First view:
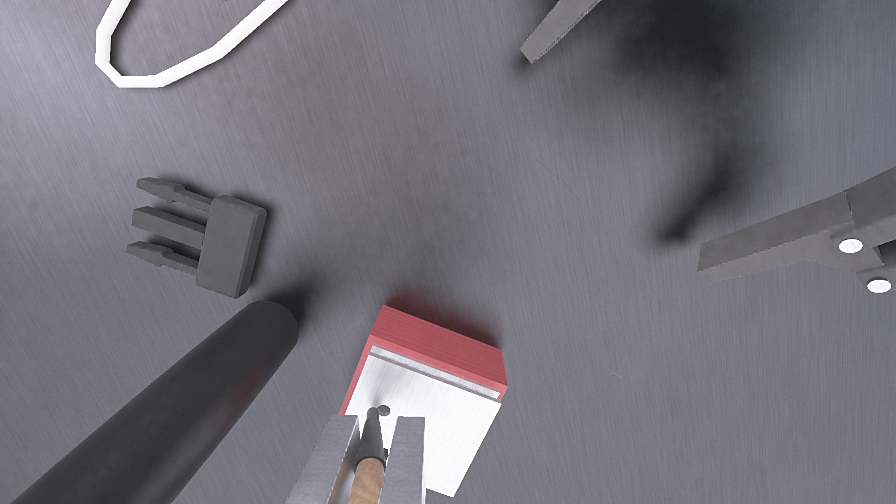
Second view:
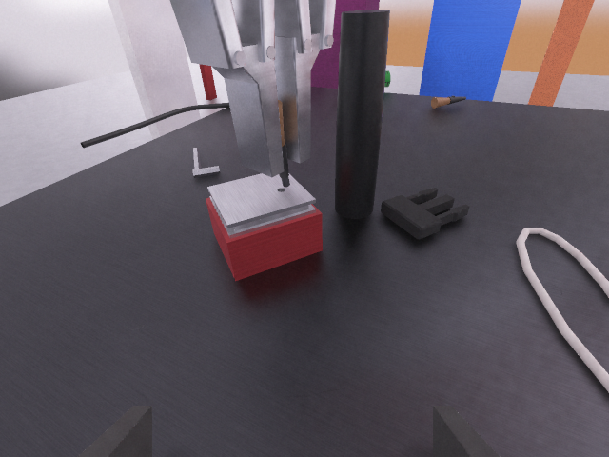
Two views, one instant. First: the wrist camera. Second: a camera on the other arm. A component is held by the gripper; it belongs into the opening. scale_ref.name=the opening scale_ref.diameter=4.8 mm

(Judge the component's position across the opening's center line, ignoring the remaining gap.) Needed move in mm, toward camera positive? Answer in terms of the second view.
1.6 mm

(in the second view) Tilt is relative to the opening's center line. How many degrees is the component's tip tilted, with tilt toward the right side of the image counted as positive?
7°

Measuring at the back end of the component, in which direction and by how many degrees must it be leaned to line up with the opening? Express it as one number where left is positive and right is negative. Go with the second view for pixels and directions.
-7°

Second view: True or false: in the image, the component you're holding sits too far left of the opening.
False

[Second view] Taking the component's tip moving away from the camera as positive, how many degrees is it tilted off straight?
7°

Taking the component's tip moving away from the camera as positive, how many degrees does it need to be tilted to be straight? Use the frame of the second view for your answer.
-7°

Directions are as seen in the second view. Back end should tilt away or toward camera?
away
